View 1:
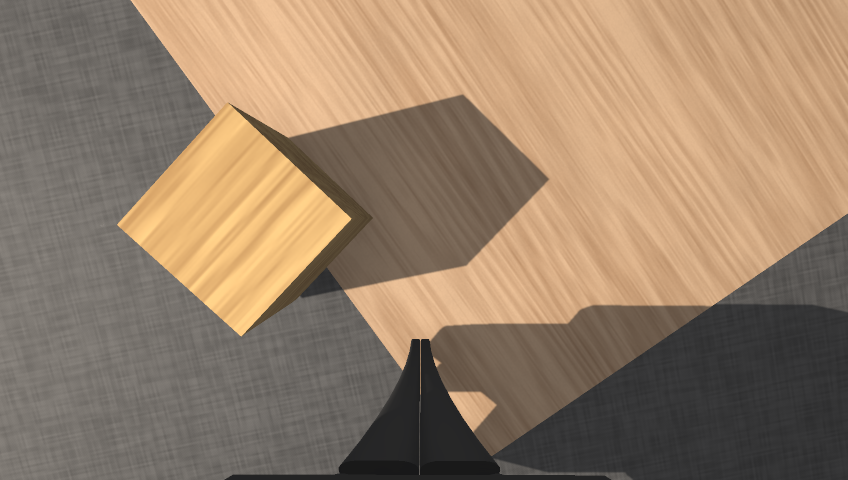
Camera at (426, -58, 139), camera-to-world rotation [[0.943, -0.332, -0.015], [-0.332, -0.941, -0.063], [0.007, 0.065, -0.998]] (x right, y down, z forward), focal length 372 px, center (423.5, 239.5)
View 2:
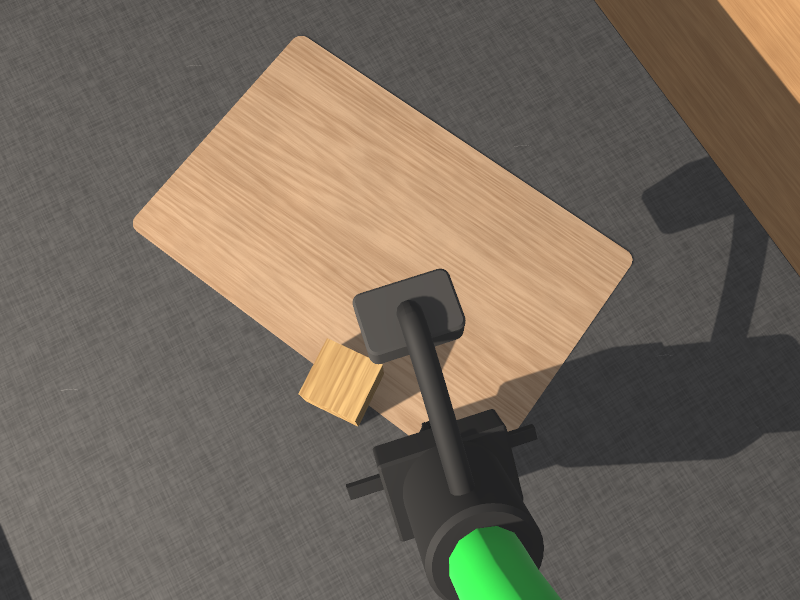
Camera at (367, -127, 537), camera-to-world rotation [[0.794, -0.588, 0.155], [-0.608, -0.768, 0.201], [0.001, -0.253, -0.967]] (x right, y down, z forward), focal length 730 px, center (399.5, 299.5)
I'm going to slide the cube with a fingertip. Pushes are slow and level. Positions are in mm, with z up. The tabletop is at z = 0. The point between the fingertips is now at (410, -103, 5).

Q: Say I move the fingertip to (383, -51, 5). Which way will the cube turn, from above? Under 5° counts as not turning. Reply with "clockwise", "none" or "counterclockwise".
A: none

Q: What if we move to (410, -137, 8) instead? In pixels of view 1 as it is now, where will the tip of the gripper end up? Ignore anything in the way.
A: (450, 431)

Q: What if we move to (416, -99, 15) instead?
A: (434, 338)
